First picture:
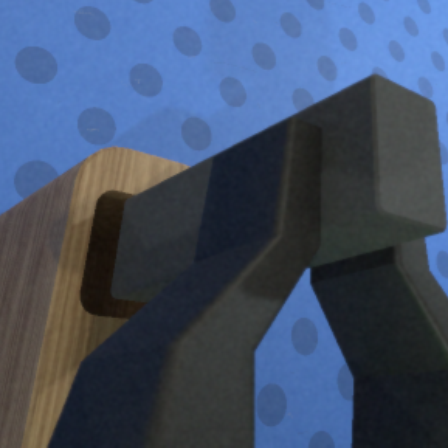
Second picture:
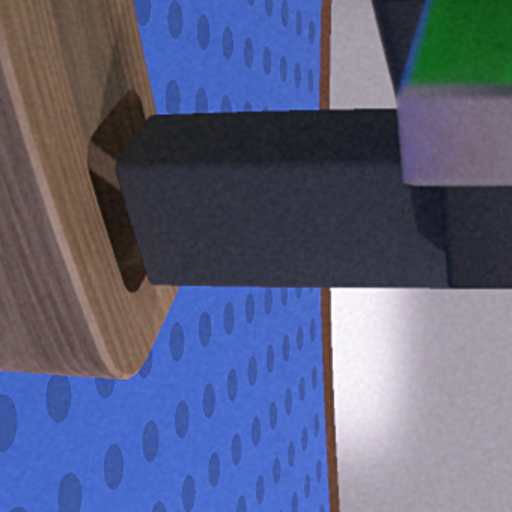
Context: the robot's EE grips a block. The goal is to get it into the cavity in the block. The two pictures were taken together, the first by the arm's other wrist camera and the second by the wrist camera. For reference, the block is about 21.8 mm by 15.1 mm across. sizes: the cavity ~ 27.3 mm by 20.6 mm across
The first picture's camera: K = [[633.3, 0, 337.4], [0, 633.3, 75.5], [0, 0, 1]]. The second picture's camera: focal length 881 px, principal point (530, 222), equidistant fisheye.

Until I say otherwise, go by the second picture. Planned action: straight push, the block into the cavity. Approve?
Yes. It's lined up and straight, so slide it straight in.
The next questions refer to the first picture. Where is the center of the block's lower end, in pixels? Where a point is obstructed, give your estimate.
(148, 251)
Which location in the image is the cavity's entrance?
(132, 254)
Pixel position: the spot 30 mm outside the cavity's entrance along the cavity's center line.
(205, 225)
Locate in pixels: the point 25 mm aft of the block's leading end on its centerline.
(210, 227)
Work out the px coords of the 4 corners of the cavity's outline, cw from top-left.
(99, 186), (179, 205), (165, 323), (75, 313)
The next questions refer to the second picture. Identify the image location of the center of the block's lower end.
(148, 200)
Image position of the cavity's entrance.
(131, 191)
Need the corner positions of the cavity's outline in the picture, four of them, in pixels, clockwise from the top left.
(136, 79), (172, 226), (130, 304), (81, 147)
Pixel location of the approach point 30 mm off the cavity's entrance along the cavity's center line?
(319, 189)
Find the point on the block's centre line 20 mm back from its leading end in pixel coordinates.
(274, 199)
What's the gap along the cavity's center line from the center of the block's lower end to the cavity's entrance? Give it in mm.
3.6 mm
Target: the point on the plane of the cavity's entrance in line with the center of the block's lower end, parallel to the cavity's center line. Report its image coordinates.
(127, 200)
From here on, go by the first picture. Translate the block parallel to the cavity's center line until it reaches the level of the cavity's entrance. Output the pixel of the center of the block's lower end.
(140, 254)
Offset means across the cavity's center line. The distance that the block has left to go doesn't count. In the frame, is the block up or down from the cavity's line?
It's down from the line in the frame.
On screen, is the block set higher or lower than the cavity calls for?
lower
